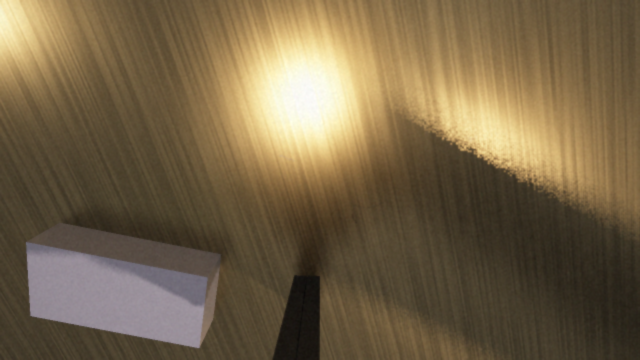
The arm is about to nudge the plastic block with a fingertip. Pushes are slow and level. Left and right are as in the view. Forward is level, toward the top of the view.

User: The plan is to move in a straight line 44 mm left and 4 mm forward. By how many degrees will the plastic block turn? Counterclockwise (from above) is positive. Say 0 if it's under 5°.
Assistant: 0
